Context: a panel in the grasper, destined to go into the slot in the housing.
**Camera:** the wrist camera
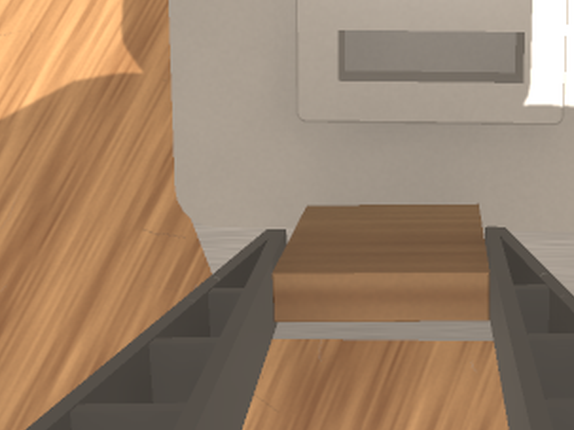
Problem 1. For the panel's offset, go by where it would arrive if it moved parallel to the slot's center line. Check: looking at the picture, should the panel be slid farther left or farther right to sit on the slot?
Farther right
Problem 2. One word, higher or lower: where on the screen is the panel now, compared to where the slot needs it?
lower
